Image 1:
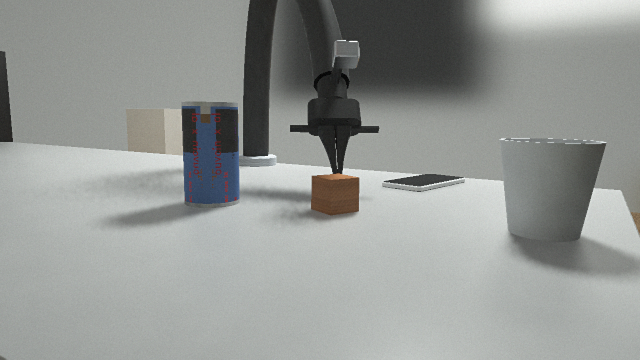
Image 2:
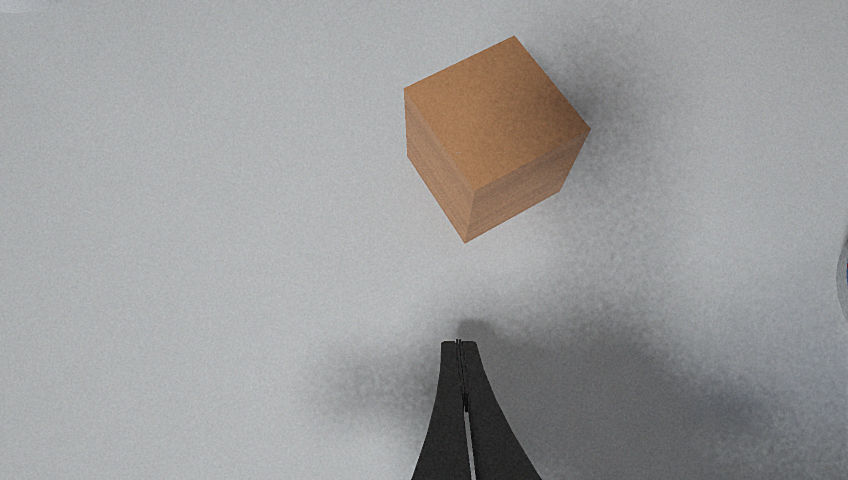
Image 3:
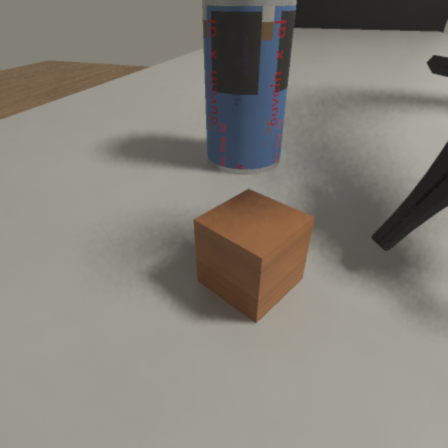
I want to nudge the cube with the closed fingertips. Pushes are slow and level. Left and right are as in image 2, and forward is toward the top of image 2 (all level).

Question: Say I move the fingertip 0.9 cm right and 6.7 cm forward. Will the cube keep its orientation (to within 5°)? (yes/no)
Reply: no

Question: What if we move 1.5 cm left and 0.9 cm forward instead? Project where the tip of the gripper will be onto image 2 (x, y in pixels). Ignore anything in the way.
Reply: [406, 318]

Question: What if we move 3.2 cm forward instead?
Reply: [455, 241]

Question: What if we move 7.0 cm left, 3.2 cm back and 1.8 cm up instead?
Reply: [161, 471]
